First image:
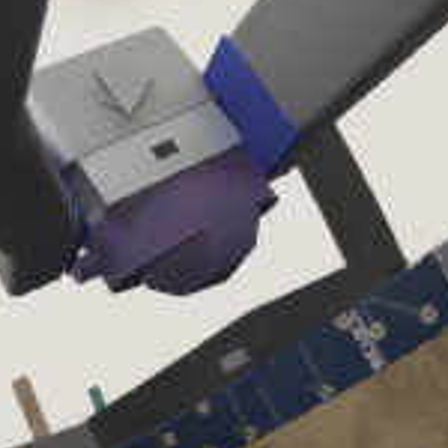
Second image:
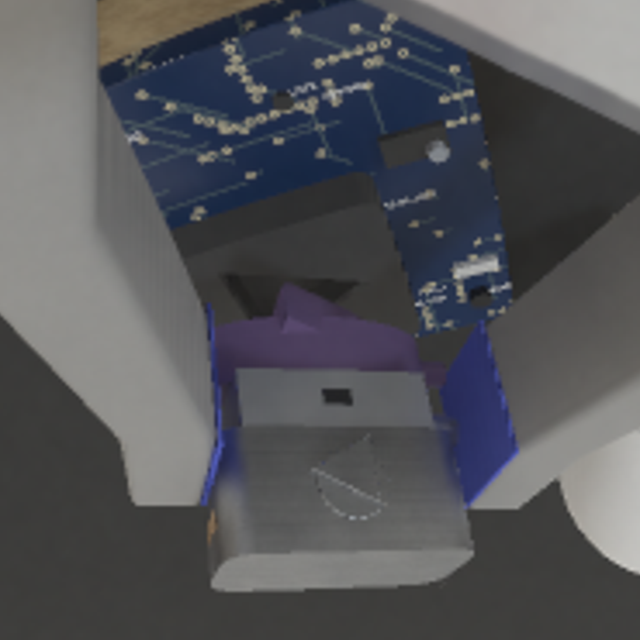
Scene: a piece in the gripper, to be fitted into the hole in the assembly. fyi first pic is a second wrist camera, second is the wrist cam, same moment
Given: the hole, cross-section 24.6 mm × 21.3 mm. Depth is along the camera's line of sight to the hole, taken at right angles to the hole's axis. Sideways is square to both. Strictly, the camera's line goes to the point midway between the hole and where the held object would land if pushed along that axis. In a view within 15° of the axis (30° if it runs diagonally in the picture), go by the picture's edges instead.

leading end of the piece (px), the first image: (222, 275)
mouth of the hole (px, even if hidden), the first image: (225, 341)
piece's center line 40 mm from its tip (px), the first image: (94, 96)
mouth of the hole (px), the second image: (286, 304)
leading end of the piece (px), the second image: (302, 309)
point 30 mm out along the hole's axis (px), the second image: (308, 453)
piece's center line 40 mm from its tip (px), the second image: (339, 544)
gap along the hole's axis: 9 mm
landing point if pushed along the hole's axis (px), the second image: (295, 268)
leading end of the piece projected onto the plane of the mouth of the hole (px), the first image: (249, 321)
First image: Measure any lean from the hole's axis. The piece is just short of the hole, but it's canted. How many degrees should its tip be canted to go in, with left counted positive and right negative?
+2.1°
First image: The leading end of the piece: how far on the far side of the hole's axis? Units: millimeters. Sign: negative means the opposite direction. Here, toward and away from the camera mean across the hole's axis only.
-9
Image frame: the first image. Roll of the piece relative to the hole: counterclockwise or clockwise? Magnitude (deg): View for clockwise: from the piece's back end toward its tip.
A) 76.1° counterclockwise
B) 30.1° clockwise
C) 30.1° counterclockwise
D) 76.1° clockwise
B
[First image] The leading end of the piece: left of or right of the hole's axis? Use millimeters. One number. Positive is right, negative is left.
5
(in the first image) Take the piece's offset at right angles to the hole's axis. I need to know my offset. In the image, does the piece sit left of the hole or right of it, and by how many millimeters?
Right of it, 5 mm
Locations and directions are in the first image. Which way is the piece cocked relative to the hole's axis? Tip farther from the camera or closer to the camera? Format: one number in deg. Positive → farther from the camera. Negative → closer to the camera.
-1.2
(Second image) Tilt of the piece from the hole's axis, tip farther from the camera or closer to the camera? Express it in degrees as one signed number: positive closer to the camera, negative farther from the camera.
2.4
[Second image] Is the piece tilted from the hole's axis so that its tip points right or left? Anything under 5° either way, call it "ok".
ok
